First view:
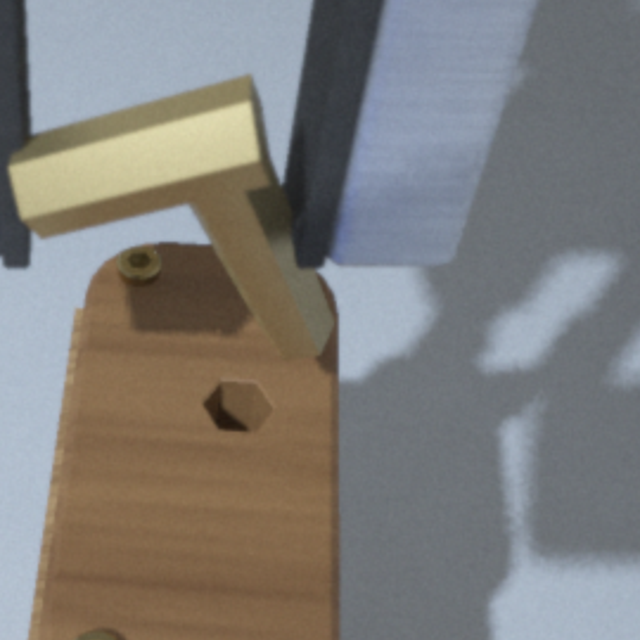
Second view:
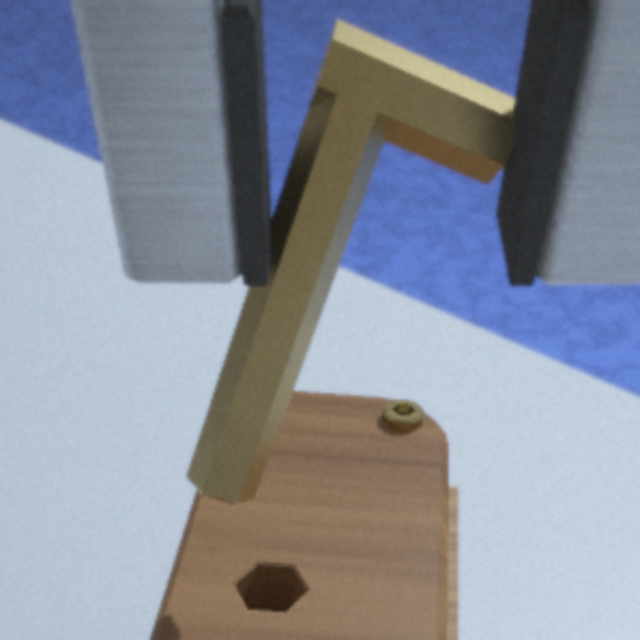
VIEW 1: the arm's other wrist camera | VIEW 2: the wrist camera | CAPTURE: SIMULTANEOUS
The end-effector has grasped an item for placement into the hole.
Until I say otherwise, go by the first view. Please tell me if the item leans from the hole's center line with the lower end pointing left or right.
Right
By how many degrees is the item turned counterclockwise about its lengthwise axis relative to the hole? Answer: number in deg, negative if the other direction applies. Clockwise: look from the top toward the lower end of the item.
+6
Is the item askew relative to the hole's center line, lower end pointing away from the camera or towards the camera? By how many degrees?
Away, 25 degrees
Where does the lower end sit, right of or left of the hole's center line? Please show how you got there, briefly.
Lower end at [300, 331], hole at [238, 404]
Gap along the axis ≈ 11.2 mm
Pushed straight in, it lands at [282, 407]
Its miss has a component of 43.1 px right
Scale that way ≈ 10.13 px/mm
Offset = 43.1 / 10.13 = 4.3 mm
Final answer: Right
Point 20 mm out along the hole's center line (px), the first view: [265, 255]
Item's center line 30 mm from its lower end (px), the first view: [223, 172]
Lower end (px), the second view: [218, 491]
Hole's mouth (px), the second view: [270, 586]
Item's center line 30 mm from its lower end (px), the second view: [343, 134]
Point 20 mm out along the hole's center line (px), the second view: [266, 409]
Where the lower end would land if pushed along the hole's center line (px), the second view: [225, 582]
